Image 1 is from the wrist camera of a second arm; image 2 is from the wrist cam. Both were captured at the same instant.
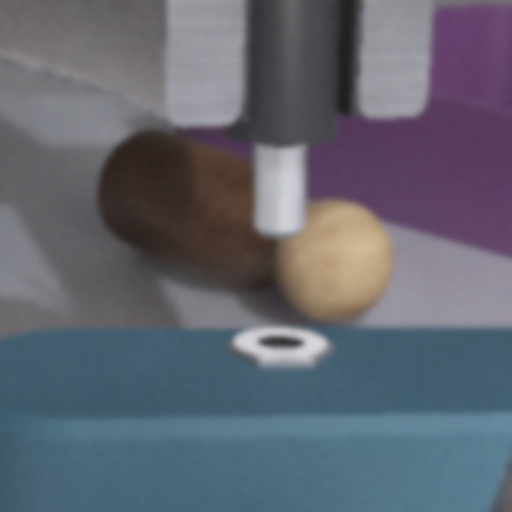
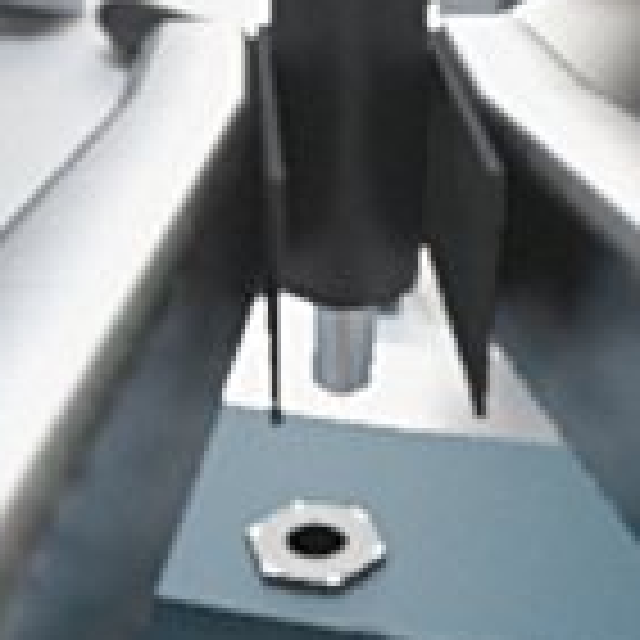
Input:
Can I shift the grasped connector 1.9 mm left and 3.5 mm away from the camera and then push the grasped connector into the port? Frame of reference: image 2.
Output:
Not yet. That move goes the wrong way. Shift the grasped connector 1.9 mm left and 3.5 mm towards the camera. Then slide it straight in.
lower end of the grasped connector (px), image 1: x=278, y=233
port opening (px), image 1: x=280, y=342
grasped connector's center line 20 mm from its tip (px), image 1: x=281, y=52
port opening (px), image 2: x=315, y=541
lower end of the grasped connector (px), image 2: x=342, y=385
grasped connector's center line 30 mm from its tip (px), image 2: x=348, y=52
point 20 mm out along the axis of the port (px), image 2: x=319, y=344
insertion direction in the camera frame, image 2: [0.02, 0.94, 0.33]
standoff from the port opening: 14.0 mm
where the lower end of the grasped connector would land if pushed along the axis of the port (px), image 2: x=338, y=518
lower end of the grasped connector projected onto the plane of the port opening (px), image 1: x=275, y=352
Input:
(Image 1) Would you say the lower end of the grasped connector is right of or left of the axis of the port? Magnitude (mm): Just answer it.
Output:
left, 0.5 mm
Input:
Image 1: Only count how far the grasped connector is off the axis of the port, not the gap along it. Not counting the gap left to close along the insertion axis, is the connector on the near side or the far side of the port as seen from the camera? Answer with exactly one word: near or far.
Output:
near
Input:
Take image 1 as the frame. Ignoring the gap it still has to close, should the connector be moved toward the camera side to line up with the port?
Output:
No
